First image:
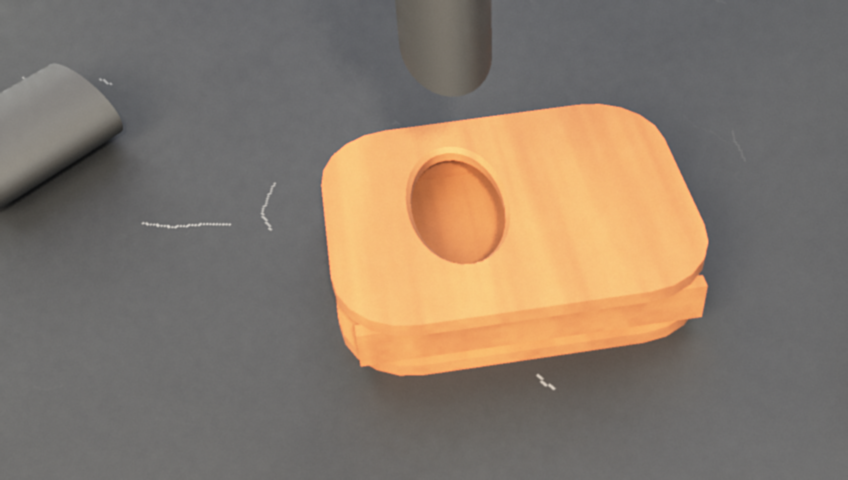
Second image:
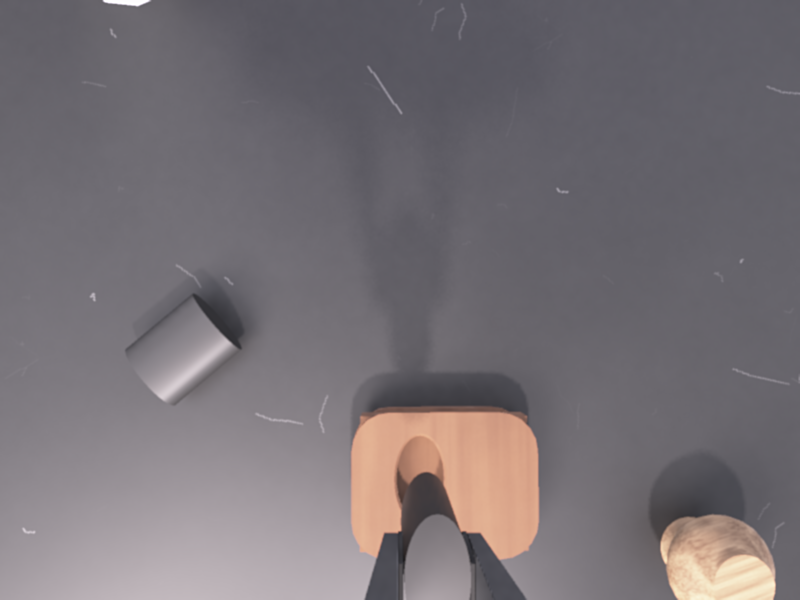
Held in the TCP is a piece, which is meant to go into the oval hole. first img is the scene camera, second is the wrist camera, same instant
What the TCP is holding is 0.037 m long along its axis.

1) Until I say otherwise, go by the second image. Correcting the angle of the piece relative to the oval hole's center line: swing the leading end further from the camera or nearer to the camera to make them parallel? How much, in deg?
0°
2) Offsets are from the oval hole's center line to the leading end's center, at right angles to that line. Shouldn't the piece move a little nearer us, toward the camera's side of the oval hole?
Yes
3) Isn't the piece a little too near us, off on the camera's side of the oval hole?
No
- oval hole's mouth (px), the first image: (457, 202)
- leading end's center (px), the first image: (444, 44)
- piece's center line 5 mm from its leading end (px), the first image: (443, 21)
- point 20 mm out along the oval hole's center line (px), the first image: (453, 130)
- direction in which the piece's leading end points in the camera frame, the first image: [0.06, 0.70, 0.71]
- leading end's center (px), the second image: (426, 521)
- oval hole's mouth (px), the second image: (420, 479)
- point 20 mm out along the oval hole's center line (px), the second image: (424, 495)
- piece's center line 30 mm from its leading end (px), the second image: (435, 566)
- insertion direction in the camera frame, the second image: [-0.02, 0.05, 1.00]
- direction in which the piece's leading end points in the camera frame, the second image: [-0.02, 0.05, 1.00]
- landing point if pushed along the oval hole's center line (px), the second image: (418, 481)
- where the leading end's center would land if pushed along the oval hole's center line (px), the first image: (453, 205)
